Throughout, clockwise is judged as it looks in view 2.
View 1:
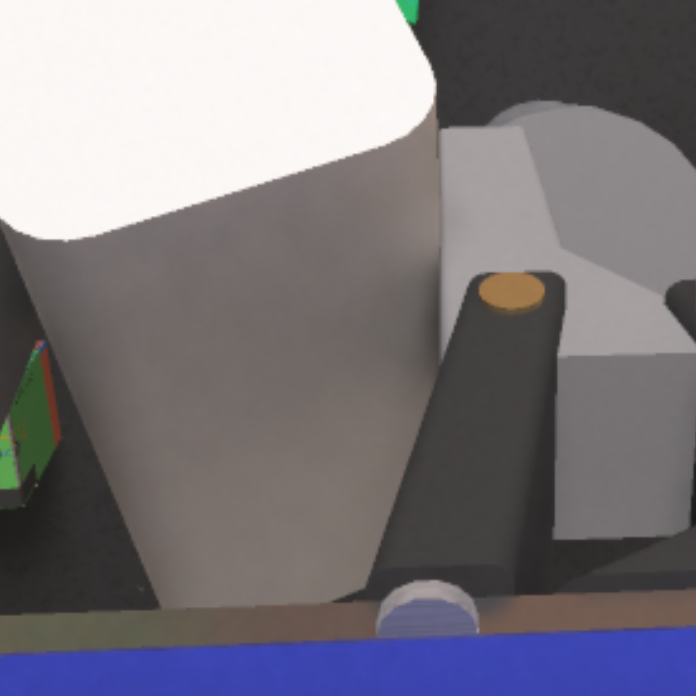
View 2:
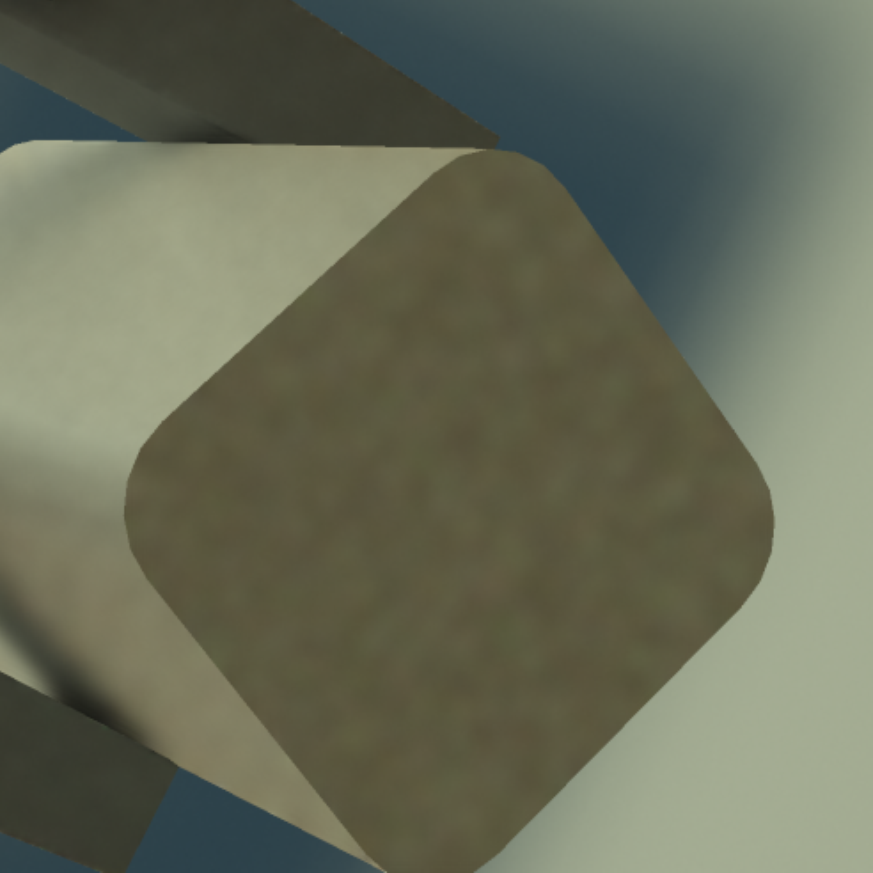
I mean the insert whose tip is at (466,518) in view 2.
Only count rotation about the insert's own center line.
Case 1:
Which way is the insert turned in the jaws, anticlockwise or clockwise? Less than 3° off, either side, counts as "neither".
Clockwise

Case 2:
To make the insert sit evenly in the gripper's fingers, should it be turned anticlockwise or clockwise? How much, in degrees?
21° anticlockwise
